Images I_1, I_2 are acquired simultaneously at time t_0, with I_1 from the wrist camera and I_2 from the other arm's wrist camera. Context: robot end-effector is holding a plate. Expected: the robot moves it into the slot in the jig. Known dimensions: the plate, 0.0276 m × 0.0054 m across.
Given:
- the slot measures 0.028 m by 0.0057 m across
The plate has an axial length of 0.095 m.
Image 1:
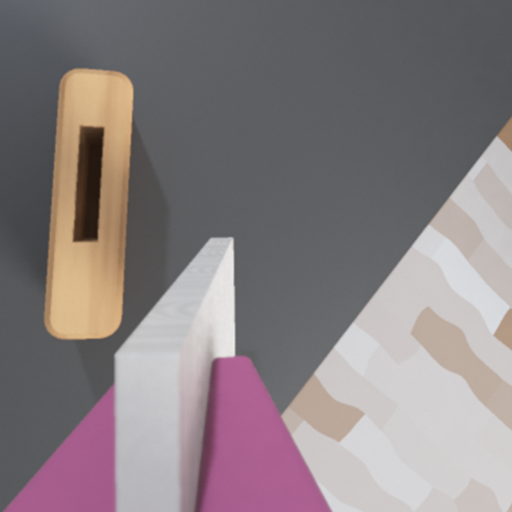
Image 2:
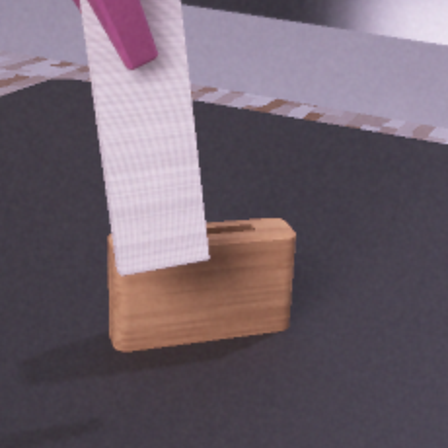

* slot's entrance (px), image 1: (88, 183)
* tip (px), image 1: (222, 294)
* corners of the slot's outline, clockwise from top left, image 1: (79, 125), (104, 127), (97, 242), (72, 241)
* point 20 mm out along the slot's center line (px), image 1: (83, 177)
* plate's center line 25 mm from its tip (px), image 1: (214, 319)
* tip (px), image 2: (163, 266)
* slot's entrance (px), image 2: (215, 230)
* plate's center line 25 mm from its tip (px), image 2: (154, 186)
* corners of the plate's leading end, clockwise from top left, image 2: (117, 272), (204, 256), (209, 259), (121, 276)
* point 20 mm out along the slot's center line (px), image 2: (217, 176)
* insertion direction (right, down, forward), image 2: [-0.09, 0.92, 0.39]
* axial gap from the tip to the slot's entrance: 4 mm
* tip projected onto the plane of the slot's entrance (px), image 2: (163, 278)
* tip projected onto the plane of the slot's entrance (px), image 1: (220, 292)
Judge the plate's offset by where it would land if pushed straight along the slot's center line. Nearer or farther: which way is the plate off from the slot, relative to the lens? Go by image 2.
Nearer
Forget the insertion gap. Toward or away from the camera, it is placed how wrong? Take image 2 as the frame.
Too much toward the camera
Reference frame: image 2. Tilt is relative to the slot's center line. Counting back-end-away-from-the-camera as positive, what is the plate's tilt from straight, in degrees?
11 degrees
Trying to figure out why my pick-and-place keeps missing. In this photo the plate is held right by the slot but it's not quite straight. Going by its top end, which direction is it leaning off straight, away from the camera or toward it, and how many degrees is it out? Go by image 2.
Away from the camera, 11°
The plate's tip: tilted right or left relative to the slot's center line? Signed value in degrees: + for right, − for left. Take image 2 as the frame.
8
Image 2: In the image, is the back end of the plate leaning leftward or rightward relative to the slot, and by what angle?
Leftward, 8°
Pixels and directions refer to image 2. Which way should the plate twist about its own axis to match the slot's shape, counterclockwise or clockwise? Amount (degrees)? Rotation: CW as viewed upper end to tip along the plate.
3 deg clockwise
